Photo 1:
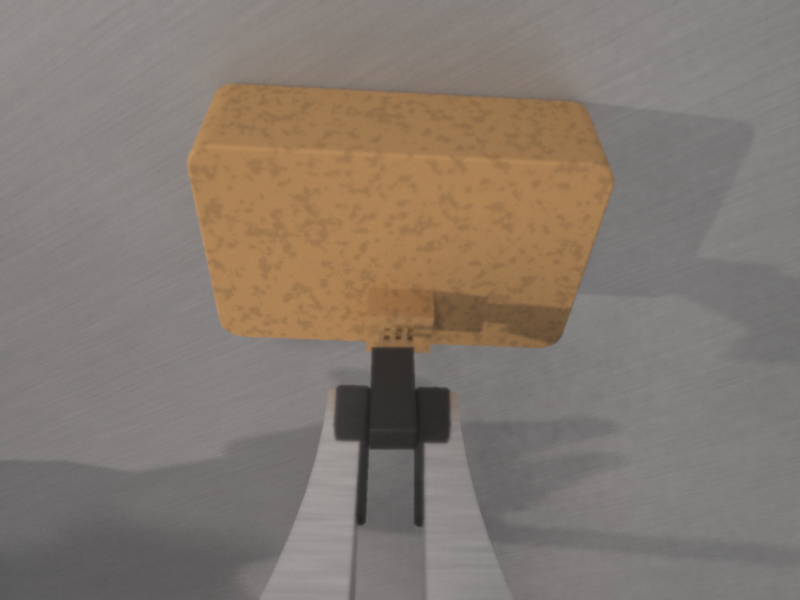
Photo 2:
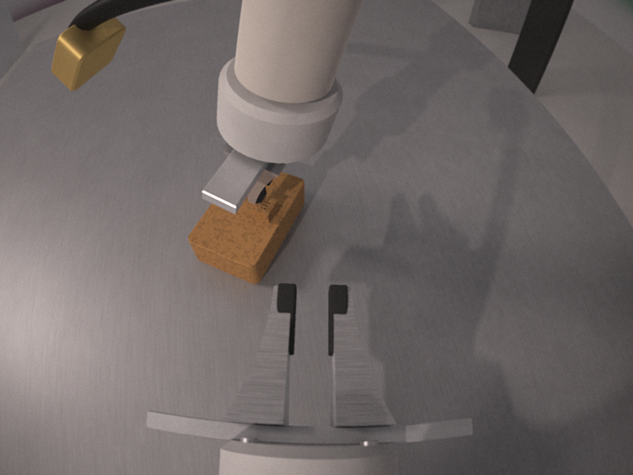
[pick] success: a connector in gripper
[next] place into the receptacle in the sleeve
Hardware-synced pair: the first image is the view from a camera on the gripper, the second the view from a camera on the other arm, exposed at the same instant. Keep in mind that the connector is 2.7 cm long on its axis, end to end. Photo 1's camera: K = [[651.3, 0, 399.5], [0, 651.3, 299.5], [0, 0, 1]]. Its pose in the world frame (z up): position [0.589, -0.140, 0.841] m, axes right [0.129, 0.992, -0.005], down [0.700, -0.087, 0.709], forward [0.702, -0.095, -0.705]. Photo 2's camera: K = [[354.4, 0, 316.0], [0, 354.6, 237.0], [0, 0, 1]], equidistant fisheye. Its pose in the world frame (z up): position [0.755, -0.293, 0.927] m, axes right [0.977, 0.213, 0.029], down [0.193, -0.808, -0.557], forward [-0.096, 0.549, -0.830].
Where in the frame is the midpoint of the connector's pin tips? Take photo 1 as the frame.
(392,335)
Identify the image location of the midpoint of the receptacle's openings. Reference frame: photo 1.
(399,334)
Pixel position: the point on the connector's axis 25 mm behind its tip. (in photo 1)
(392,429)
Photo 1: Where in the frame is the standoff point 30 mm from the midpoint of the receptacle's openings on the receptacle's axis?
(398,454)
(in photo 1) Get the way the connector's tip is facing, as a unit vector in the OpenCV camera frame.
[-0.01, -0.67, 0.75]
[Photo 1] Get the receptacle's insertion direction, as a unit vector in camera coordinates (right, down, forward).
[0.01, -0.71, 0.71]
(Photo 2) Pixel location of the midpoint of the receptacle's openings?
(265,205)
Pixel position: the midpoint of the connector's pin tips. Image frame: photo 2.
(261,203)
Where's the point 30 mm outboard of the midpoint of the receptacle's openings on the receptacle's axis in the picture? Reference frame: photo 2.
(260,173)
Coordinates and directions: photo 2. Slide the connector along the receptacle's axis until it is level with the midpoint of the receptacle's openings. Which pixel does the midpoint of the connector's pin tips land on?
(261,205)
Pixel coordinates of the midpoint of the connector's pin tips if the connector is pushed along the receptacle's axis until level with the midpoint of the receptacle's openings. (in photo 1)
(392,328)
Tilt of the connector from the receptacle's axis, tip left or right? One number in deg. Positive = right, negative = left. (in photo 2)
+2
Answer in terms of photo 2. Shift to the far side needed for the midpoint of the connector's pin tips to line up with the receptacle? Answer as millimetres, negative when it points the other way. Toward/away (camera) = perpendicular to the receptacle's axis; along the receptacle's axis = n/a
+0.2
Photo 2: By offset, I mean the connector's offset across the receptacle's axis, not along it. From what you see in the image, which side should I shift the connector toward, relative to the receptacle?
The right
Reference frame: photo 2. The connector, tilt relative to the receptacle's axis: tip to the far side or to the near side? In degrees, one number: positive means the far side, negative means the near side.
-3
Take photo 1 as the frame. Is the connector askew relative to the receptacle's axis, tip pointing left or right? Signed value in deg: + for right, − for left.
-1
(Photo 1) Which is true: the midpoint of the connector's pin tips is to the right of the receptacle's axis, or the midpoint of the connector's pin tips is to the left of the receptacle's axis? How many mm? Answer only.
Left, 1.5 mm
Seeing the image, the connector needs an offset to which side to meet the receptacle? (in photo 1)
The right
